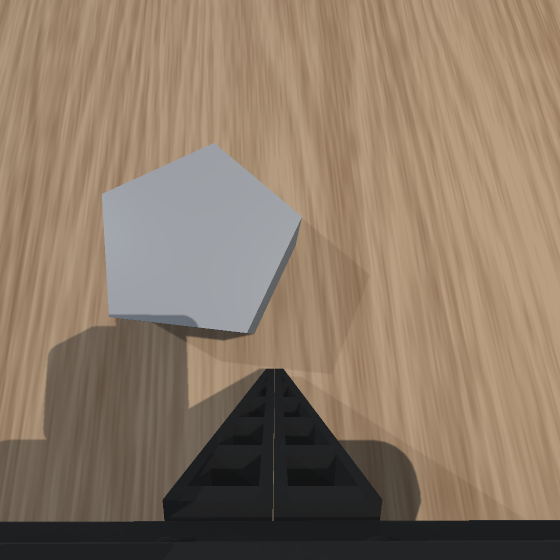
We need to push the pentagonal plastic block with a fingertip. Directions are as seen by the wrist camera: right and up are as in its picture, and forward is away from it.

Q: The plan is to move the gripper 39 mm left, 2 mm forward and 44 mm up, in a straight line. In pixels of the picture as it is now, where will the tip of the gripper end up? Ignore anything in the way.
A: (182, 278)

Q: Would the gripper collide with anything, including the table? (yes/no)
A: yes

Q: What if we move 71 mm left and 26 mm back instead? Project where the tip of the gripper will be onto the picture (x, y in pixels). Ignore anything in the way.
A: (45, 418)

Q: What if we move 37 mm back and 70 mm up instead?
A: (271, 180)

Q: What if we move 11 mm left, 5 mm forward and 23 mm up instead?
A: (250, 327)
